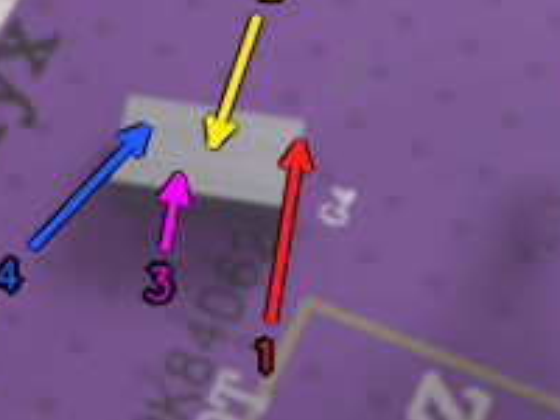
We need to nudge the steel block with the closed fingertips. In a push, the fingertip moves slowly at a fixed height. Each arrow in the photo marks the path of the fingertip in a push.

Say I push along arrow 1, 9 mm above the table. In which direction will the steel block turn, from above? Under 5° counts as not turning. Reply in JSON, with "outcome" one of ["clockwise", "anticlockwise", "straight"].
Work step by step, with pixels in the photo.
The push goes from (271, 319) to (299, 144).
In the photo, it goes mostly up.
The center of mass is at (206, 166).
The push's line passes right of the center of mass.
Pushing up, right of the center of mass, turns it counterclockwise.
Answer: {"outcome": "anticlockwise"}
